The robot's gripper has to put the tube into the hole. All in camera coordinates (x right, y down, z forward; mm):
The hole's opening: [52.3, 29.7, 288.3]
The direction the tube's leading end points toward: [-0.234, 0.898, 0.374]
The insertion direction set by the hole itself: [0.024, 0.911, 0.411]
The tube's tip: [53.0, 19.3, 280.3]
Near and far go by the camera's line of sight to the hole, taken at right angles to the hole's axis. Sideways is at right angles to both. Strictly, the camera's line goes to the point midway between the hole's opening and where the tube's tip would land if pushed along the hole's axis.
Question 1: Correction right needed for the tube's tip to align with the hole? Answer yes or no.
no
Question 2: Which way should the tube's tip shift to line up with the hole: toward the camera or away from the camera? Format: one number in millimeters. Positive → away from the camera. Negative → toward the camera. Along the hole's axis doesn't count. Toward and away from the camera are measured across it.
3
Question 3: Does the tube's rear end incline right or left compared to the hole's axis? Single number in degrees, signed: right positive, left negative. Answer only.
14
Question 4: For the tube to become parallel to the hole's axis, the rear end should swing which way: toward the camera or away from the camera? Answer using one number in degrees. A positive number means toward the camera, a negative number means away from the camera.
5
